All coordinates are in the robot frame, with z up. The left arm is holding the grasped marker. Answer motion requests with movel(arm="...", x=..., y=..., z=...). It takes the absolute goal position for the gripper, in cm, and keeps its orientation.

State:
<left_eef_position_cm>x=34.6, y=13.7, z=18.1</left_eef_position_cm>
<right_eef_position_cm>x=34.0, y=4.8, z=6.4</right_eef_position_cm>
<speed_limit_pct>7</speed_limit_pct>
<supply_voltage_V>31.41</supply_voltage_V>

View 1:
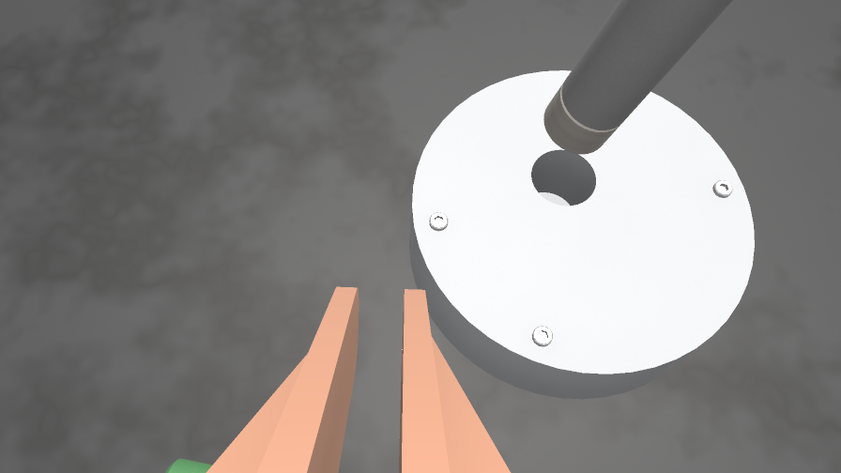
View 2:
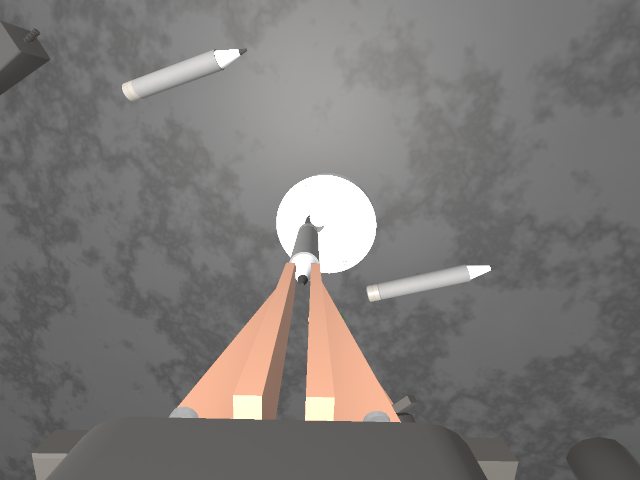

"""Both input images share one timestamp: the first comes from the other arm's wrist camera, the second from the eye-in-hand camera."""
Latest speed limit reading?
7%
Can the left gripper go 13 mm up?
movel(arm="left", x=34.6, y=13.7, z=19.4)
